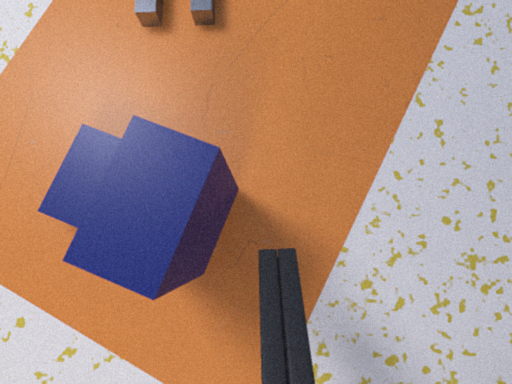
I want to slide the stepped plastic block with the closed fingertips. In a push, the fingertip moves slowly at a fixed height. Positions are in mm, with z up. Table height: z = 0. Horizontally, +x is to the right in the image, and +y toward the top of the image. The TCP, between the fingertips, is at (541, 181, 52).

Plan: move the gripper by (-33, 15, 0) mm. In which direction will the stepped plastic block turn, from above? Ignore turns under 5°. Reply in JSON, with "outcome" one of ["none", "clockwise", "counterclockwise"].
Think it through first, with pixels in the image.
The push goes from (277, 266) to (183, 222).
In the image, it goes mostly left.
The center of mass is at (156, 205). Projected to the push's height, it's at (131, 196).
The push's line passes through the center of mass.
Pushing left, through the center of mass, slides it with almost no turn.
Answer: {"outcome": "none"}
